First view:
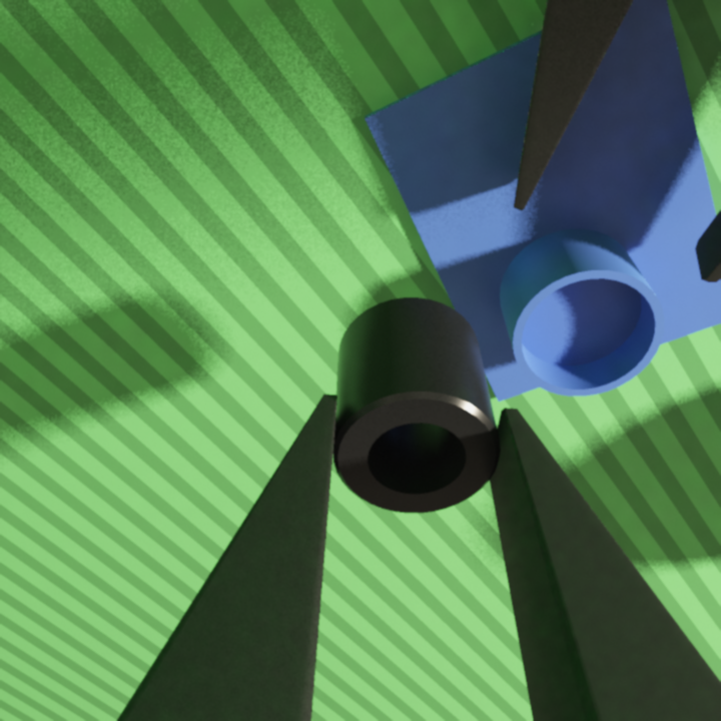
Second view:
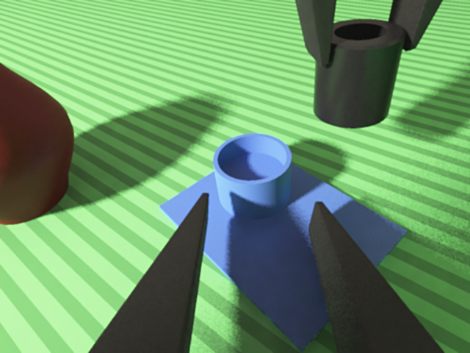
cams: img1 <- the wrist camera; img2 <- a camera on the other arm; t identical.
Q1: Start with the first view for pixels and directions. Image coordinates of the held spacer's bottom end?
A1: (408, 357)
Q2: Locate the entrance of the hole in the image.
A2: (587, 336)
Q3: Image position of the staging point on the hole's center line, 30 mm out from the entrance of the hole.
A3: (625, 420)
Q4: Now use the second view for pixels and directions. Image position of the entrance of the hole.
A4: (251, 156)
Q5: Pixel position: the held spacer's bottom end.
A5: (349, 108)
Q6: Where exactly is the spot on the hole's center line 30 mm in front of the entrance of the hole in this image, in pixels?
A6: (247, 93)
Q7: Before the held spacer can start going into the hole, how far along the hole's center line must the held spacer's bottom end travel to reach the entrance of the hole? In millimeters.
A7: 15.4 mm
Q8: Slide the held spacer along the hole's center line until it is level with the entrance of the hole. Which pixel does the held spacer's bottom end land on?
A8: (344, 139)
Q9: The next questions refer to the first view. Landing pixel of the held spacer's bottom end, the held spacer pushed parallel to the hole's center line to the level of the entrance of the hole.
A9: (406, 319)
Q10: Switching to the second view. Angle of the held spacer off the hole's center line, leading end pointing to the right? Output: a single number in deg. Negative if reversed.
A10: 2
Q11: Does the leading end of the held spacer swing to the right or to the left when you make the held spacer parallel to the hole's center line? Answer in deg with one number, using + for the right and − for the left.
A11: -2
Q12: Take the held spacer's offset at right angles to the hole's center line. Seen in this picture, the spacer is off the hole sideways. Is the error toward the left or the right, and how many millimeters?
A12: Toward the right, 38.6 mm
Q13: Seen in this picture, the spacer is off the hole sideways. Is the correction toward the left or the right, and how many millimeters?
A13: Toward the left, 38.6 mm
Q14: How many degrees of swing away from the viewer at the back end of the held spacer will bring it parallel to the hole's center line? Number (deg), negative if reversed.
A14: -2
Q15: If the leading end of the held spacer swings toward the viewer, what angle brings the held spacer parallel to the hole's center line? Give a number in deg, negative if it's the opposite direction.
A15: -2
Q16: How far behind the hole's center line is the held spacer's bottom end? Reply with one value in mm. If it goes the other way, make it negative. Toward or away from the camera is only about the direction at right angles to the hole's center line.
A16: 14.2
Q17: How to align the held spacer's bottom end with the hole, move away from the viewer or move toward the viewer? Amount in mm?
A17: 14.2 mm toward
